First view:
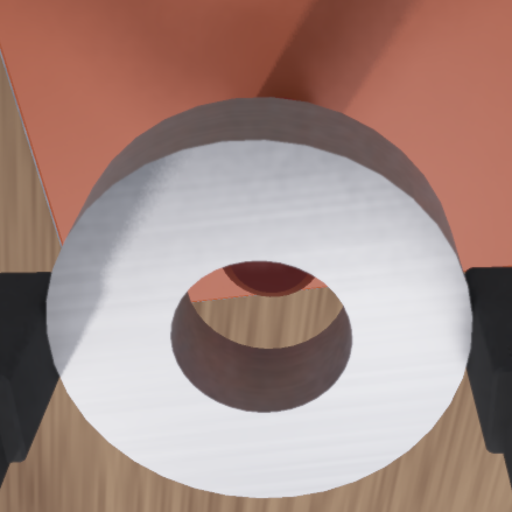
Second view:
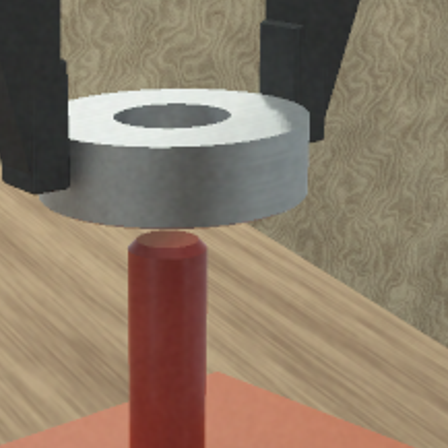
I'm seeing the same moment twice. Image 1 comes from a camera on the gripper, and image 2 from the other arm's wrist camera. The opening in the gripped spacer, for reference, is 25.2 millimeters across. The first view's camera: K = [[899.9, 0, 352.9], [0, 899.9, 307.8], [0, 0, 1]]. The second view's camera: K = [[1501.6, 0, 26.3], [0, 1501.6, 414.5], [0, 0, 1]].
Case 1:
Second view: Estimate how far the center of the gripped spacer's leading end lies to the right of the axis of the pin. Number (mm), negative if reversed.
0.9
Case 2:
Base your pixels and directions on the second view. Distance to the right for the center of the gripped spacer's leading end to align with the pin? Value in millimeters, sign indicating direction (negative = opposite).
-0.9
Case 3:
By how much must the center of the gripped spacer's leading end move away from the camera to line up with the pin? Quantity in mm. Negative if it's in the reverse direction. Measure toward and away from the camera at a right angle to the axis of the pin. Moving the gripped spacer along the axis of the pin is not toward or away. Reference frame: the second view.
1.4
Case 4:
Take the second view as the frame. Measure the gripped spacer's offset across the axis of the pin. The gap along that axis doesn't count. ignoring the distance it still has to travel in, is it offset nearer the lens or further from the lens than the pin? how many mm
nearer the lens, 1.4 mm
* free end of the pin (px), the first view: (270, 256)
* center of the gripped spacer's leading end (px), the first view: (267, 280)
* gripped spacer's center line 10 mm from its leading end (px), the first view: (264, 314)
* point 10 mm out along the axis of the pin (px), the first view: (267, 286)
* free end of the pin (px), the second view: (167, 238)
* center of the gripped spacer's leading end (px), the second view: (171, 192)
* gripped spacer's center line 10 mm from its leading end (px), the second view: (171, 147)
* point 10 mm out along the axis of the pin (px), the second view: (167, 195)
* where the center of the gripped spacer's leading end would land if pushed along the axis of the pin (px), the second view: (171, 240)
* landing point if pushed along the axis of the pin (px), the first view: (270, 248)
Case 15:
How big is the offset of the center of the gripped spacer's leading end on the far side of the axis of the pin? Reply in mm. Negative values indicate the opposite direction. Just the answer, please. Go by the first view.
-1.6
